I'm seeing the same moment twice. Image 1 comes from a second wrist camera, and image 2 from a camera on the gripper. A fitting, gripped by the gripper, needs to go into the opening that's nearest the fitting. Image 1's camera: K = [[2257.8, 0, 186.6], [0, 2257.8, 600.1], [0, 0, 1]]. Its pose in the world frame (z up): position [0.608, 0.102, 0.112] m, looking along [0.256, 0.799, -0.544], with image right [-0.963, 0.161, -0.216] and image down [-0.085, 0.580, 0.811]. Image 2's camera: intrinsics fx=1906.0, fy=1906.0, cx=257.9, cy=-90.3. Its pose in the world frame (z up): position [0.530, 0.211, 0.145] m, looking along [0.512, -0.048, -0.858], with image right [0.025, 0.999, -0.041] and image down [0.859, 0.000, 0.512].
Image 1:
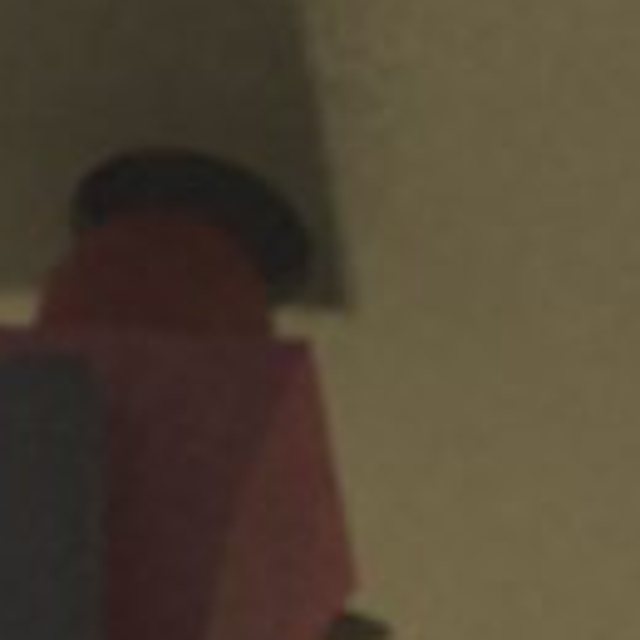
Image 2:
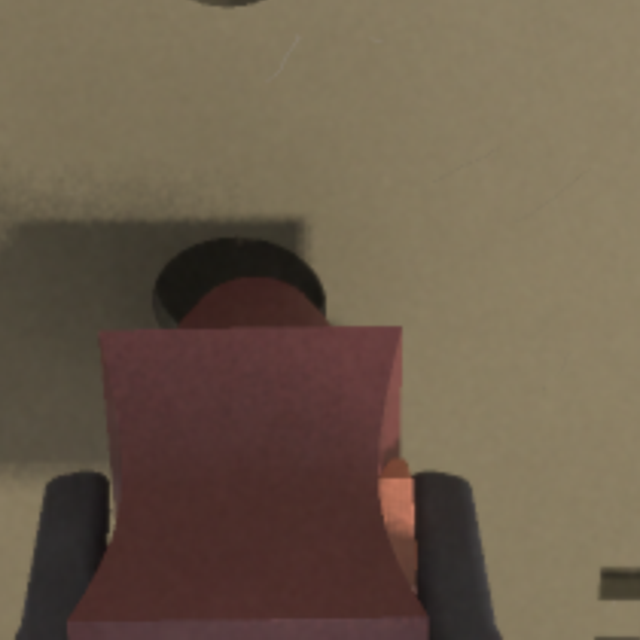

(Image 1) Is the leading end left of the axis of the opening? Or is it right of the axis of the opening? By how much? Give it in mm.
Left, 0.5 mm

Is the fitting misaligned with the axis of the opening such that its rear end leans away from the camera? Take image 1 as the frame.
Yes

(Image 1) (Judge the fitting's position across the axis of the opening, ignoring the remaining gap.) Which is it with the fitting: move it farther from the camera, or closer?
Move it closer to the camera, 1.8 mm.

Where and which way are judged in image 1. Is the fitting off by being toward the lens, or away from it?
Away from the lens, 1.8 mm.
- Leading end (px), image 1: x=172, y=270
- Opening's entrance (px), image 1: x=189, y=239
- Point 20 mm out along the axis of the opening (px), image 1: x=114, y=491
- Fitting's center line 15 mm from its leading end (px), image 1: x=120, y=463
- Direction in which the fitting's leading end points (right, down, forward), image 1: [0.20, -0.83, 0.52]
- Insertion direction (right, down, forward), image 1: [0.22, -0.81, 0.54]
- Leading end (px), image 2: x=255, y=324
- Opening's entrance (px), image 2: x=239, y=304
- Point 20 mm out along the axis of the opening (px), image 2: x=226, y=477
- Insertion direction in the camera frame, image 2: [0.04, -0.51, 0.86]
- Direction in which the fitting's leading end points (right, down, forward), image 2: [0.00, -0.50, 0.86]
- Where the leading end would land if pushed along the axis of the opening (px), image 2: x=256, y=313
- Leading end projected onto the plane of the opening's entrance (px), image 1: x=176, y=255

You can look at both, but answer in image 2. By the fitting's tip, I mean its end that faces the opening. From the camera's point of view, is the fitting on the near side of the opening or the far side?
The far side.

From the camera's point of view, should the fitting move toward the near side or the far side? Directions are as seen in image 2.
Toward the near side.

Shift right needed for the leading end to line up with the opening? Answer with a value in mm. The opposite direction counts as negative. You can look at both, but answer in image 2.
-1.5

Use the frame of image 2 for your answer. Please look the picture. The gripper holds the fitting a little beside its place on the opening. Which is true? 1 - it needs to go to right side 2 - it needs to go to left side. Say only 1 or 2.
2
